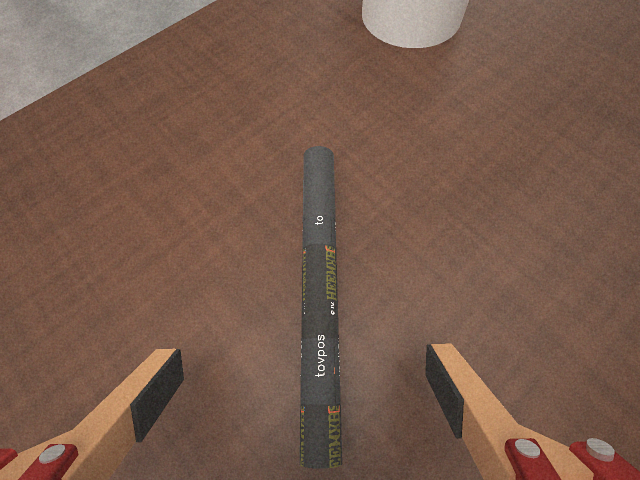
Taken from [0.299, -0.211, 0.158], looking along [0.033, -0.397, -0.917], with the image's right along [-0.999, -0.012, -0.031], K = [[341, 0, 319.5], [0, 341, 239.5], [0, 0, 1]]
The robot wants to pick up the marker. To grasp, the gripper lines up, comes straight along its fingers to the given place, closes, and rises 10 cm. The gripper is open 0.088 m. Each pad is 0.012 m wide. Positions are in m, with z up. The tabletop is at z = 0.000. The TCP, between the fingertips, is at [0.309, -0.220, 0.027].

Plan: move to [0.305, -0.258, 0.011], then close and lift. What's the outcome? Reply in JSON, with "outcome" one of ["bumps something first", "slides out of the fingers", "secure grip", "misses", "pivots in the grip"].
{"outcome": "secure grip"}

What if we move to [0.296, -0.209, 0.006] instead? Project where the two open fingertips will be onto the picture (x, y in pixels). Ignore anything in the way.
[230, 394] and [448, 391]

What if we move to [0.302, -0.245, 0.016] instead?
[220, 301] and [429, 297]

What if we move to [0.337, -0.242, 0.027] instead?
[124, 302] and [348, 298]

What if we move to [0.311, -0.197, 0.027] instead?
[167, 435] and [429, 432]
